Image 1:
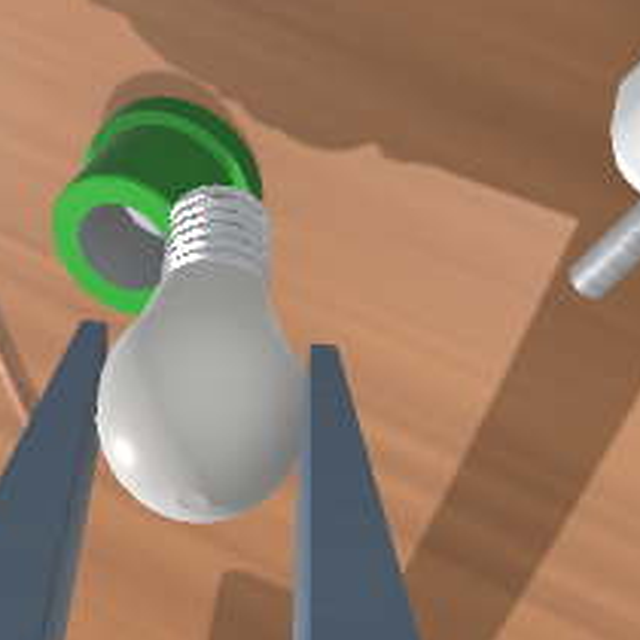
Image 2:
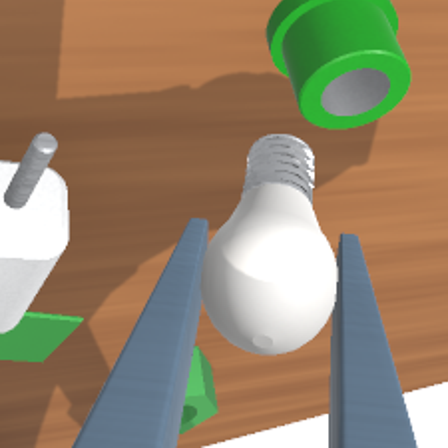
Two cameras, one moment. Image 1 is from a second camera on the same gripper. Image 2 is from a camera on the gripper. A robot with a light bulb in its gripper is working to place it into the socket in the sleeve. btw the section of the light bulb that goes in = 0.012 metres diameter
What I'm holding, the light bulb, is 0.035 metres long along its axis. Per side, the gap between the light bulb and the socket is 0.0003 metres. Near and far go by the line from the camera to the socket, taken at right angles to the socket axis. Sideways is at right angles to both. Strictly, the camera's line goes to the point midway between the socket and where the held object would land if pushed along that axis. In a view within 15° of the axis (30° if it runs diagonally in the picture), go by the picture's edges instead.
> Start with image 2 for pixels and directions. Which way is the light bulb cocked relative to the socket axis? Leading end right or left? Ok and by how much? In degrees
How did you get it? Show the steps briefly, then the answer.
Leading end at [281, 156]
30 mm back along its center line: [266, 307]
If it were straight, that would be at [327, 321]
The difference has a component of 51.0 px left
At about 6.79 px/mm, that's 51.0 / 6.79 = 7.5 mm
Its tail end leans asin(7.5 / 30) = 14° that way, so its leading end points right
Answer: 14° right
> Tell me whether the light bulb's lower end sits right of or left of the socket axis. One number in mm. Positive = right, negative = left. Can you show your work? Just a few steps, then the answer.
Leading end at [281, 156], socket at [355, 92]
Gap along the axis ≈ 3.1 mm
Pushed straight in, it lands at [277, 142]
Its miss has a component of 89.8 px left
Scale that way ≈ 5.65 px/mm
Offset = 89.8 / 5.65 = 15.9 mm
Answer: -15.9
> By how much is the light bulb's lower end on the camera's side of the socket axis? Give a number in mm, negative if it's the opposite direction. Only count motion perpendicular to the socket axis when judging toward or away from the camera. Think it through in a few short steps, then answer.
Image 2: leading end at [281, 156], socket at [355, 92]
Image 1: leading end at [221, 220], socket at [123, 247]
Let g be the gap along the axis, d the offset away from image 2's camera, and s the offset to the right in image 2
s ≈ -15.9 mm
In image 2 it looks 5.7 mm out along the axis: 0.81 g + 0.59 d + 0.04 s = 5.7
In image 1 it looks -9.3 mm out along the axis: 0.69 g - 0.53 d + 0.5 s = -9.3
Solving: g = 3.1 mm, d = 6.5 mm
Answer: -6.5
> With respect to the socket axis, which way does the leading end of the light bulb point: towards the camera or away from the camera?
away
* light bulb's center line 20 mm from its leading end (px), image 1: [206, 362]
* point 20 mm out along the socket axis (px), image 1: [44, 349]
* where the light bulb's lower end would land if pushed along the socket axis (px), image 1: [230, 206]
